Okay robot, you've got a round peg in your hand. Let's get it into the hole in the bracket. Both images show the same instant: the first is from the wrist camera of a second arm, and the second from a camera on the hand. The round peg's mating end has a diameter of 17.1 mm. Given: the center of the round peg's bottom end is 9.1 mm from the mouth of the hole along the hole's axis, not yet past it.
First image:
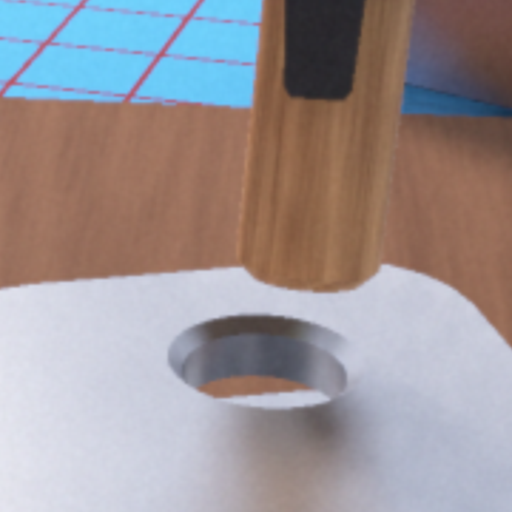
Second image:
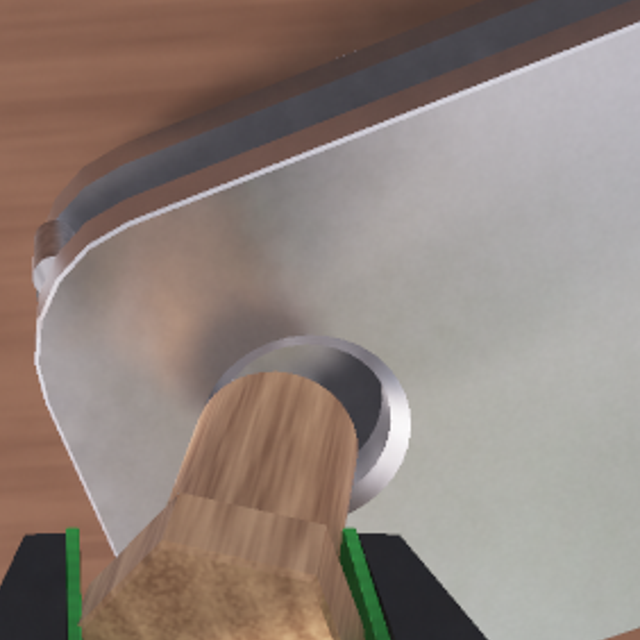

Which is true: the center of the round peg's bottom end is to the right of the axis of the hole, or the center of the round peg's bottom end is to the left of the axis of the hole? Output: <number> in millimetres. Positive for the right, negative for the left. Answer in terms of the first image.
4
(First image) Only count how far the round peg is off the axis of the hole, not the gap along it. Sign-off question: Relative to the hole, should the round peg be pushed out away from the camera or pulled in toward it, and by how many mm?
In toward the camera, 4 mm
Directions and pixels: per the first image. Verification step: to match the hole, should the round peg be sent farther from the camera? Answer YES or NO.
NO
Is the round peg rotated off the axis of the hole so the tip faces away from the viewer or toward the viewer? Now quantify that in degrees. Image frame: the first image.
Toward, 13°
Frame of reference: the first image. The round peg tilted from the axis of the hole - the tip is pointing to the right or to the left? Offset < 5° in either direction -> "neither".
neither
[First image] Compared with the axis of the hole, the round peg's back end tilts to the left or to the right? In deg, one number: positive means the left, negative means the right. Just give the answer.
-1
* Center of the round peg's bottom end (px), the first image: x=305, y=278
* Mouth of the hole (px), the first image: x=265, y=359
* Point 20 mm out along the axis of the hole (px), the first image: x=278, y=207
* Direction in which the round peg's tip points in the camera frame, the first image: [-0.05, 0.95, 0.32]
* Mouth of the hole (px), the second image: x=304, y=432
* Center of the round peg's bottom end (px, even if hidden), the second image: x=277, y=439
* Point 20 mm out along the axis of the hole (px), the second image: x=329, y=518
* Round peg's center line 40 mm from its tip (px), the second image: x=225, y=631
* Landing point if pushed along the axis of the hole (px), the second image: x=268, y=402
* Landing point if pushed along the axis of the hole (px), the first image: x=299, y=345
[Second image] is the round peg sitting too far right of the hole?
no
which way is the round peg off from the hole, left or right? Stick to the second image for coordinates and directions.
left
